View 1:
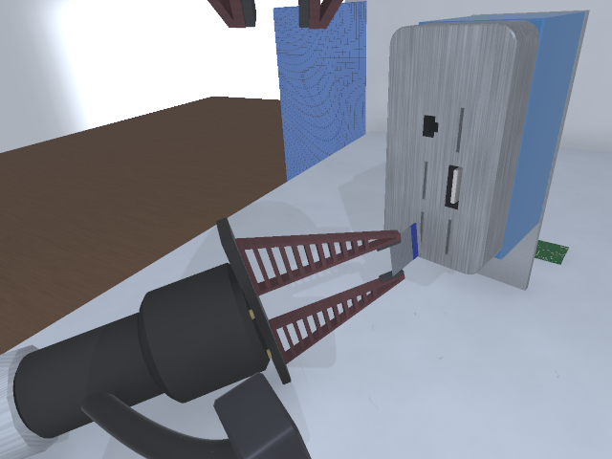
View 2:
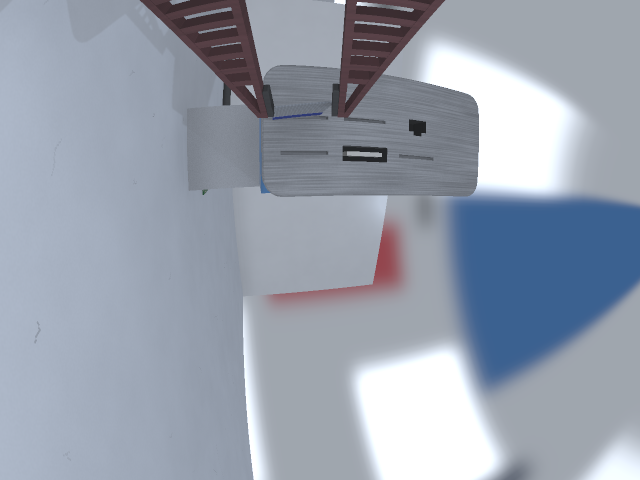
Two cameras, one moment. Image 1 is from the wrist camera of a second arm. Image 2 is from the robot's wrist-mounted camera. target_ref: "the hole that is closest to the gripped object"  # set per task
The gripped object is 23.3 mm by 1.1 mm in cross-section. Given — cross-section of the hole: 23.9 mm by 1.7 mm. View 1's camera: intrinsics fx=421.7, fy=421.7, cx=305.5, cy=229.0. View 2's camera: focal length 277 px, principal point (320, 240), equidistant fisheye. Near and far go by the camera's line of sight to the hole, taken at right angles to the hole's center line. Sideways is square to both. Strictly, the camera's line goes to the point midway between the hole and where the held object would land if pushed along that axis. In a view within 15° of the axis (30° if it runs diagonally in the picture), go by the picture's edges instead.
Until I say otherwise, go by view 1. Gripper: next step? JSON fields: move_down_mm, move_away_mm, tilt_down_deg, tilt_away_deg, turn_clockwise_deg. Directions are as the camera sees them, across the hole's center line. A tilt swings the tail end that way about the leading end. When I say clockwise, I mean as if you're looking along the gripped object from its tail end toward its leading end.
{"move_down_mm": -3.7, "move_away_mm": -3.2, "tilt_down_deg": -2, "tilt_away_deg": -1, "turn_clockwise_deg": 7}

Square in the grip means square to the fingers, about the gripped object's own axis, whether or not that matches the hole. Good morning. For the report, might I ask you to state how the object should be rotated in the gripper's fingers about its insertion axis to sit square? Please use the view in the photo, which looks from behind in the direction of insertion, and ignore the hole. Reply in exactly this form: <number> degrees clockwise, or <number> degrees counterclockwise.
7 degrees clockwise
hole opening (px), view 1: (421, 229)
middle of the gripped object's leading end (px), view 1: (419, 236)
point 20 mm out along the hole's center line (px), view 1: (403, 241)
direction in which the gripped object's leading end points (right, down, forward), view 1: [0.69, -0.40, 0.61]
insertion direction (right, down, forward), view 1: [0.70, -0.36, 0.62]
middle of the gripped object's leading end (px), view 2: (295, 117)
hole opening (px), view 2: (304, 117)
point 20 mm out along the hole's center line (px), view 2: (312, 109)
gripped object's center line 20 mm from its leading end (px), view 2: (300, 109)
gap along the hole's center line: 0.0016 m
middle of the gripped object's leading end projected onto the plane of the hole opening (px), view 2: (295, 117)
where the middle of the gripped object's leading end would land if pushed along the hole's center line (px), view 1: (421, 236)

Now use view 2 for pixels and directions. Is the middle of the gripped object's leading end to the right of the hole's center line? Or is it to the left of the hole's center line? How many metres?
0.0048 m left

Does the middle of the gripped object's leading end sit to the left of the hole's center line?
yes
